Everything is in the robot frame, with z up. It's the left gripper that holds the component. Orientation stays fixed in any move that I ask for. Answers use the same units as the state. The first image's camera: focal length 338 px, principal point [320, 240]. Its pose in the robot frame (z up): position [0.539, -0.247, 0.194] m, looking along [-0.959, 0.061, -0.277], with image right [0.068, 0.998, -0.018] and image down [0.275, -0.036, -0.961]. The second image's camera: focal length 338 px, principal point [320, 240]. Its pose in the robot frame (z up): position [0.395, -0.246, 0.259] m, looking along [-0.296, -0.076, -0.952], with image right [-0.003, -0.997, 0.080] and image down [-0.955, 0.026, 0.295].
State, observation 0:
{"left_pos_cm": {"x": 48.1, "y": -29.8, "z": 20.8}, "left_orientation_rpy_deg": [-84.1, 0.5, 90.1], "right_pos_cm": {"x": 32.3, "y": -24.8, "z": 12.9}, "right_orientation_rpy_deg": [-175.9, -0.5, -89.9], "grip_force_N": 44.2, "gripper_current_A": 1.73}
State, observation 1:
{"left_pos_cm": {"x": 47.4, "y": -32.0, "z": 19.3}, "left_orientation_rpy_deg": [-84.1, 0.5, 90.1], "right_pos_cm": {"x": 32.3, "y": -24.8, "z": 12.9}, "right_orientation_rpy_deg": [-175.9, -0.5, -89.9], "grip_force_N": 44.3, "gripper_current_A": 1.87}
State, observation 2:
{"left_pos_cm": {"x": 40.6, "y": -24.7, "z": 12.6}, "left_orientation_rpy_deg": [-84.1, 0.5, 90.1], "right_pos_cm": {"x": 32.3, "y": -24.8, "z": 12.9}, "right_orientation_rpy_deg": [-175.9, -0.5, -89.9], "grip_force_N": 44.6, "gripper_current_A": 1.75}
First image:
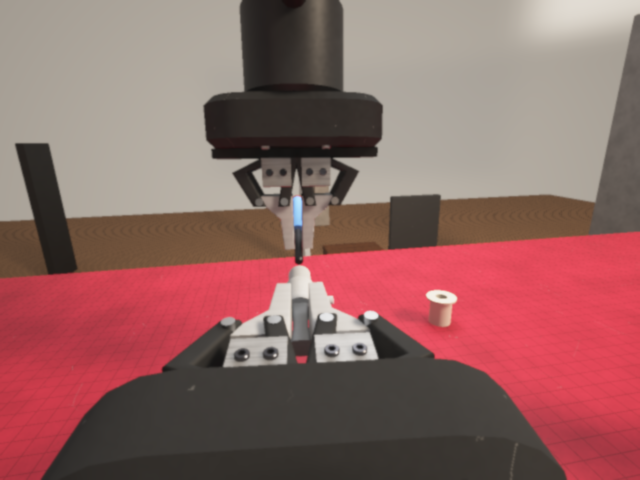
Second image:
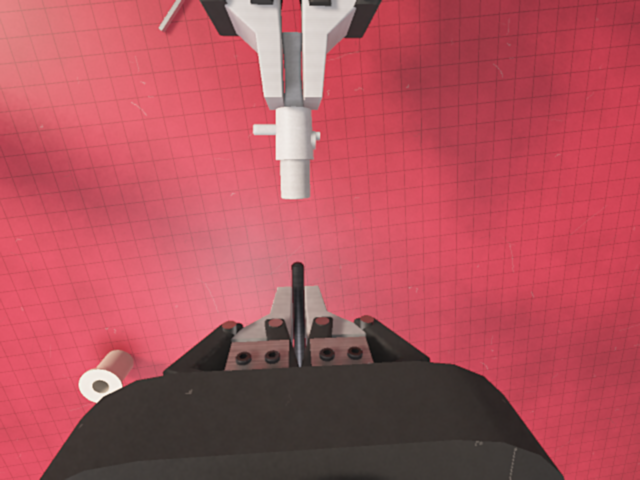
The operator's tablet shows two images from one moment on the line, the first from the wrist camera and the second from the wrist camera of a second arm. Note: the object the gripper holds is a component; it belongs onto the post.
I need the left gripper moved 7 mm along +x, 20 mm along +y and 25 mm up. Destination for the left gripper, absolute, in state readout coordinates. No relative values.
{"x": 41.3, "y": -22.7, "z": 15.1}
